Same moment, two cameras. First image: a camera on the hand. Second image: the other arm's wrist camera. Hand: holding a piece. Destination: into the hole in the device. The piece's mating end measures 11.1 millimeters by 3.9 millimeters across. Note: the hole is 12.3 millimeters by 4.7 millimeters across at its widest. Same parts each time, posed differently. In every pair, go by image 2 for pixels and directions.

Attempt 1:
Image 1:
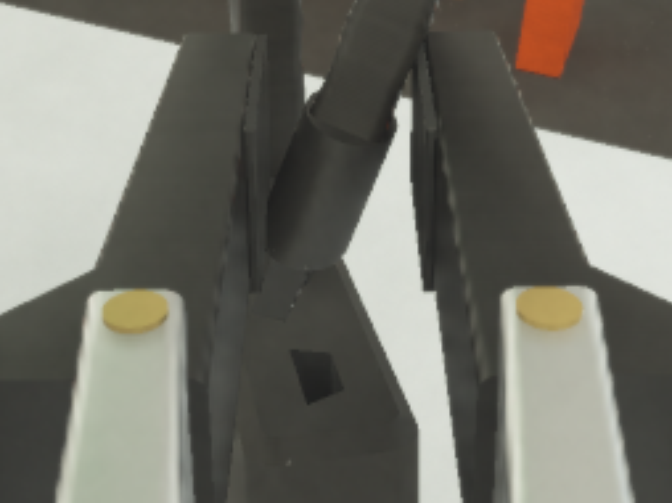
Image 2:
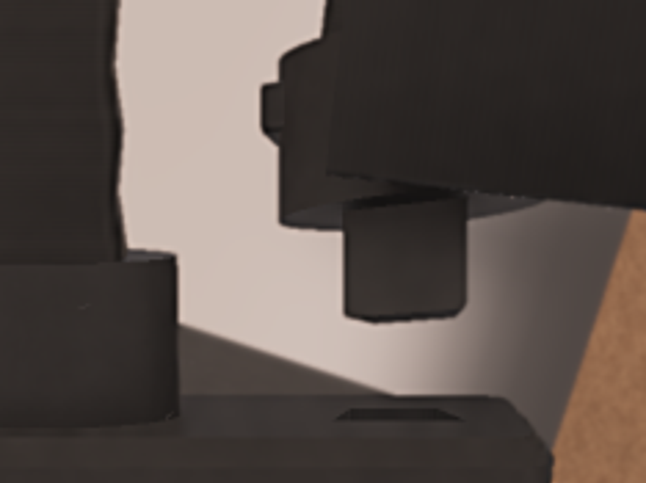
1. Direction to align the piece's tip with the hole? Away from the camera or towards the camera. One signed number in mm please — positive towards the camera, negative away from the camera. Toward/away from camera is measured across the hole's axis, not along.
-4.4
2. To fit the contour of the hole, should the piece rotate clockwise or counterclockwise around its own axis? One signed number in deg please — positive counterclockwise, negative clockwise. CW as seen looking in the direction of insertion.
21.3
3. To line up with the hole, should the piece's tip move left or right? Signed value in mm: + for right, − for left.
-0.7
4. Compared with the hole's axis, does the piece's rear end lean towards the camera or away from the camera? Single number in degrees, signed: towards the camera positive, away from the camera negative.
-23.1

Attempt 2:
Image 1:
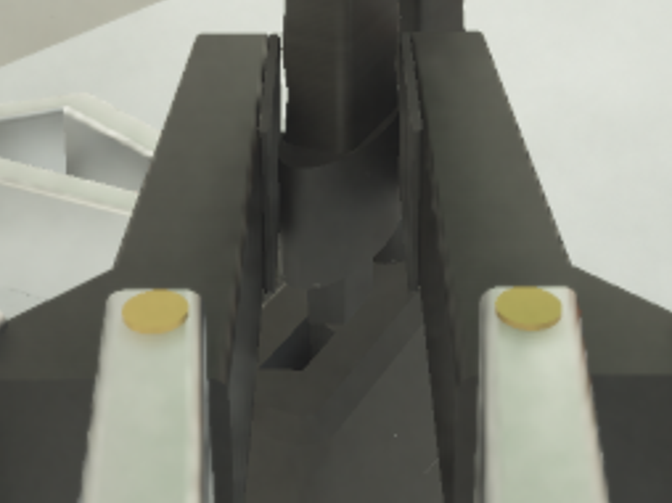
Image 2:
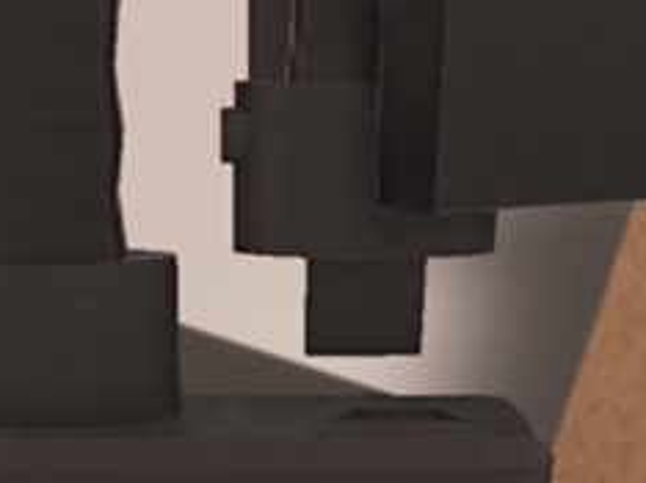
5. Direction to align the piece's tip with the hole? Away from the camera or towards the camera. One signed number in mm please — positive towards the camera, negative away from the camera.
3.5
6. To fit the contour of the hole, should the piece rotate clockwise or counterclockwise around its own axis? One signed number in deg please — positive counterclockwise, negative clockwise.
-2.4
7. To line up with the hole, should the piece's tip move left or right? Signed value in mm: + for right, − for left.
3.7
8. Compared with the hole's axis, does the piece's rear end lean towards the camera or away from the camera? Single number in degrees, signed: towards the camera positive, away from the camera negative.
-0.1

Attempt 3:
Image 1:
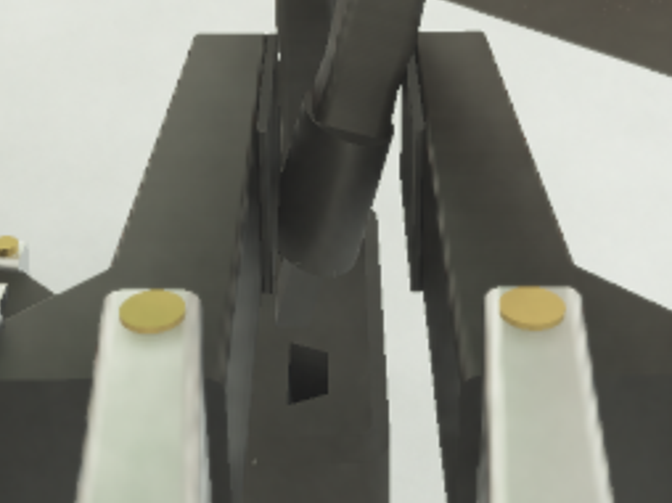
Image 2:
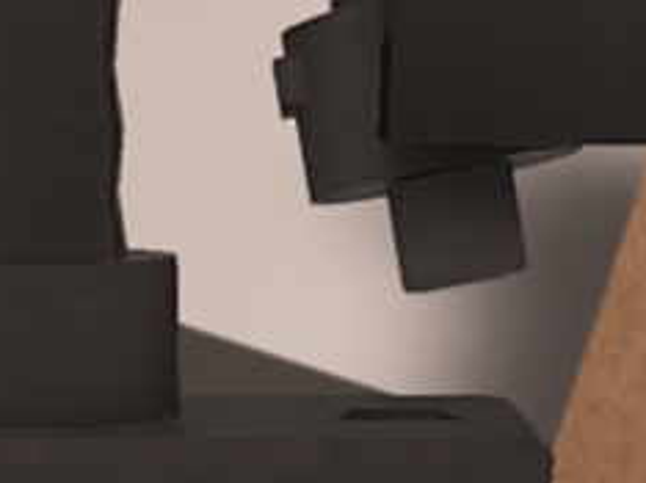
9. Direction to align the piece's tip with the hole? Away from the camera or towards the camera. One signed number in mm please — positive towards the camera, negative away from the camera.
-0.8
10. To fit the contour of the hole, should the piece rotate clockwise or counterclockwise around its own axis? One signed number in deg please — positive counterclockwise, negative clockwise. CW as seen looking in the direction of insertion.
-0.5
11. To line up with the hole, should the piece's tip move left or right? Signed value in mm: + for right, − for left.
-5.2
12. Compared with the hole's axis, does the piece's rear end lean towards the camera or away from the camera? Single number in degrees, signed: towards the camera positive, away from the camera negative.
-14.8

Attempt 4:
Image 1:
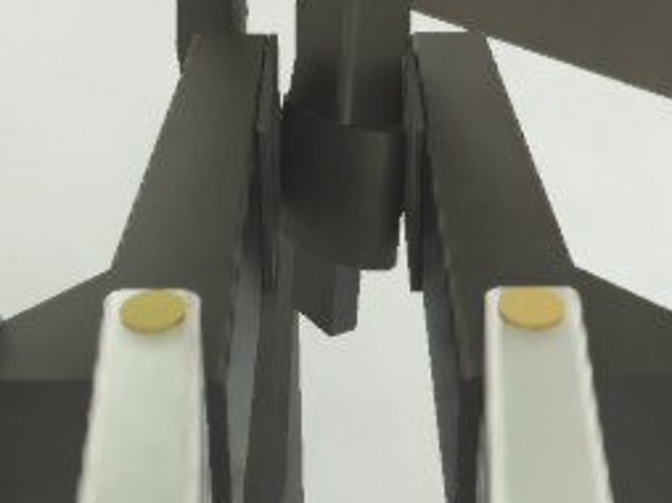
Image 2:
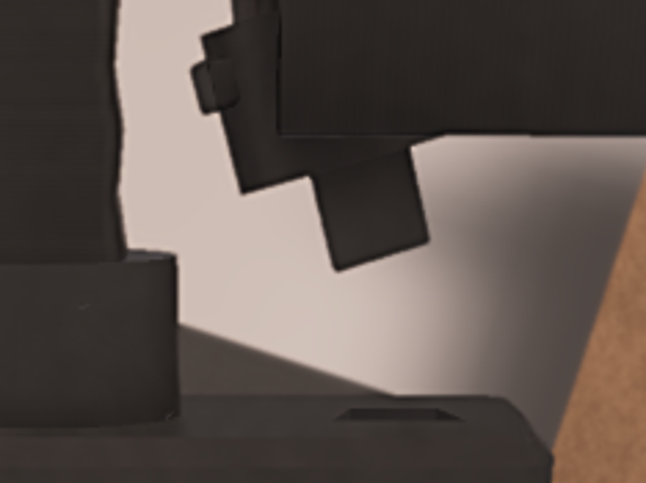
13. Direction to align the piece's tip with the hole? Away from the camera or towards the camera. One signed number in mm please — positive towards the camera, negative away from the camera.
13.7
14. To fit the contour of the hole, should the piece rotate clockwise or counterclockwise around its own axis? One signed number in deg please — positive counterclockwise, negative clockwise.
-24.1
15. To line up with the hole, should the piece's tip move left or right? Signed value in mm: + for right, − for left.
2.8
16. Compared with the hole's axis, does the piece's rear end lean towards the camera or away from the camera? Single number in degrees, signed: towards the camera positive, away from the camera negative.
-3.9

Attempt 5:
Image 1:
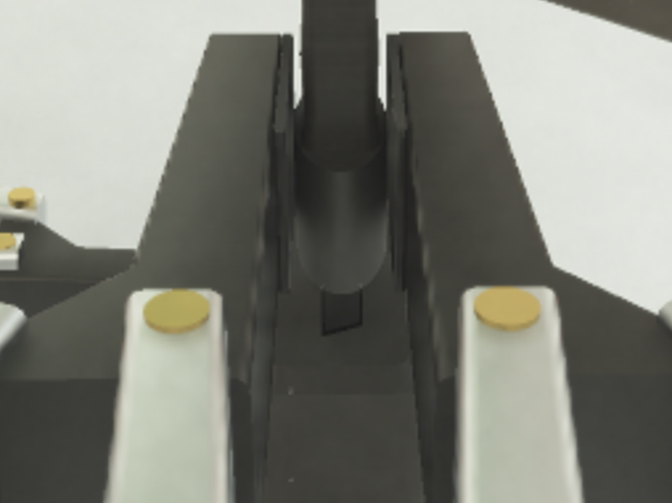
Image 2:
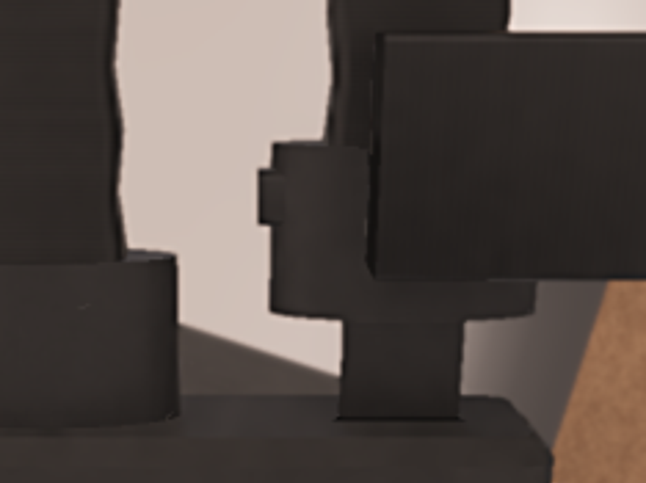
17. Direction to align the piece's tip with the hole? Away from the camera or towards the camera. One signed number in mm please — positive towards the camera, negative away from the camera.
0.0
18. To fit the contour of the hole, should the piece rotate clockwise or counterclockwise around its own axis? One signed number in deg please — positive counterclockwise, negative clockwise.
0.0
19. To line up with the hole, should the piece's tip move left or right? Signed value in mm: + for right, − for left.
0.0
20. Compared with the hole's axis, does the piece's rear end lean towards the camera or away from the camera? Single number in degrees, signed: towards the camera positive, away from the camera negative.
0.0
